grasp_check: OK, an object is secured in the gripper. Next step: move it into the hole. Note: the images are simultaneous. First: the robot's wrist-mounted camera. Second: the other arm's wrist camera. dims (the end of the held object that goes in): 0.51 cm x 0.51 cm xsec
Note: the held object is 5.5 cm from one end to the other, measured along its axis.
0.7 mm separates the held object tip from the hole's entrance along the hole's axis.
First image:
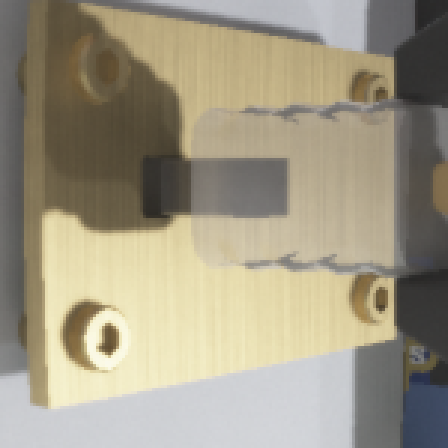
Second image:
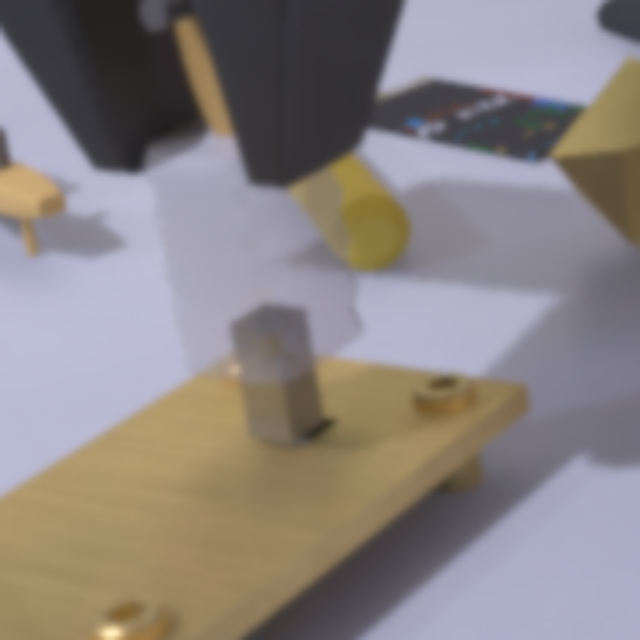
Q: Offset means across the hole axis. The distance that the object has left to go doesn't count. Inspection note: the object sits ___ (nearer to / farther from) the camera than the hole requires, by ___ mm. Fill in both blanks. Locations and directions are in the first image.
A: Farther from, 1.4 mm
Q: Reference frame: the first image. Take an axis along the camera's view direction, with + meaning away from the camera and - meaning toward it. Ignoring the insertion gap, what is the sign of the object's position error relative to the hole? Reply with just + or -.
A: +
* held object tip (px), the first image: [179, 187]
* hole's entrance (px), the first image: [163, 187]
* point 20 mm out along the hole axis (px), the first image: [336, 186]
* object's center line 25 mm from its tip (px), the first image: [404, 187]
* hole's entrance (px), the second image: [298, 429]
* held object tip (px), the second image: [287, 429]
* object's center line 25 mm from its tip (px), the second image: [242, 170]
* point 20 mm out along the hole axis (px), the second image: [264, 224]
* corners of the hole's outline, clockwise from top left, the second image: [255, 438], [294, 412], [341, 419], [303, 446]
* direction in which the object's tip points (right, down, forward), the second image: [0.11, 0.96, 0.25]
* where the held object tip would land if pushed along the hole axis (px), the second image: [288, 435]
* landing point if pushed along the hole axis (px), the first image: [174, 187]
